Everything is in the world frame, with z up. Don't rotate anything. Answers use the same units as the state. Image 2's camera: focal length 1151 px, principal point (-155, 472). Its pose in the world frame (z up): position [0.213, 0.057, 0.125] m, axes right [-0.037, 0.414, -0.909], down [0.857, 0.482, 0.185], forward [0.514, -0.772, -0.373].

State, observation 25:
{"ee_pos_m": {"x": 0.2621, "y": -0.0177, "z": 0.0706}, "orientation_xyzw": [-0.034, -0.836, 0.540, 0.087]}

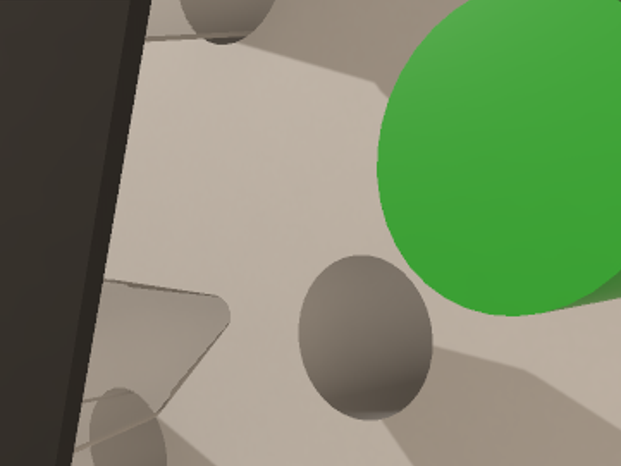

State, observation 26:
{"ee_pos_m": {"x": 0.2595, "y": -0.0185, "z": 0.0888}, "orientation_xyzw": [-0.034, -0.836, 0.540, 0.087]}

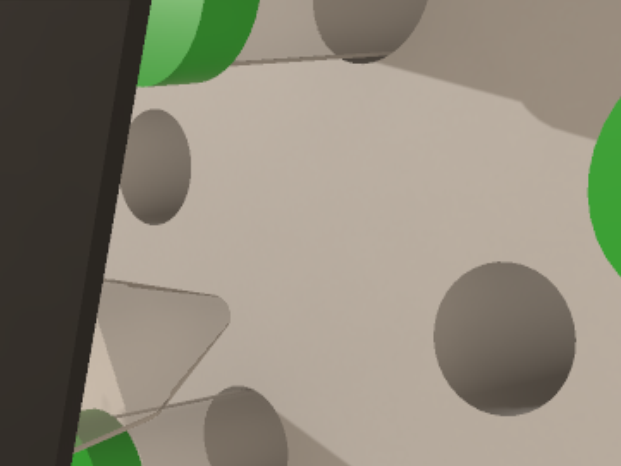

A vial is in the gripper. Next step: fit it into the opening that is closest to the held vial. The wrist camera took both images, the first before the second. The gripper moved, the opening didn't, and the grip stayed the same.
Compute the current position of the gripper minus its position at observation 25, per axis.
{"x": -0.0026, "y": -0.0008, "z": 0.0182}
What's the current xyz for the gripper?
{"x": 0.2595, "y": -0.0185, "z": 0.0888}
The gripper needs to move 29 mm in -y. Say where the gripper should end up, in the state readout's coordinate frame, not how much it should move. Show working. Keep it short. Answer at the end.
Now at {"x": 0.2595, "y": -0.0185, "z": 0.0888}
Move by {"x": 0.0000, "y": -0.0290, "z": 0.0000}
x: 0.2595 + 0.0000 = 0.2595
y: -0.0185 - 0.0290 = -0.0475
z: 0.0888 + 0.0000 = 0.0888
So: {"x": 0.2595, "y": -0.0475, "z": 0.0888}
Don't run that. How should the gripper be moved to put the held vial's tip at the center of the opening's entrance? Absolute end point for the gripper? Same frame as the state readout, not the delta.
{"x": 0.2616, "y": -0.0074, "z": 0.0629}
